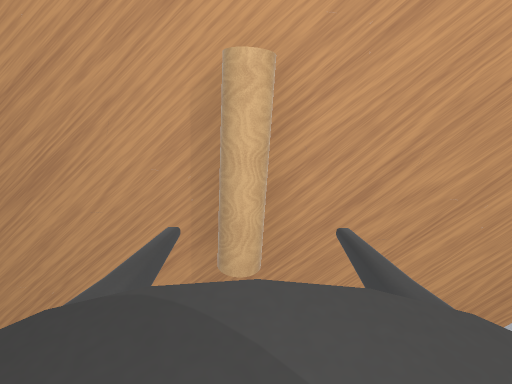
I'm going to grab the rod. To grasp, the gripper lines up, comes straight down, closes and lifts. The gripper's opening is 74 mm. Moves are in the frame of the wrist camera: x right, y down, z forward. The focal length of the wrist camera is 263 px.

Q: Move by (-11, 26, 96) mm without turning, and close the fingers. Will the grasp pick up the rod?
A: Yes.
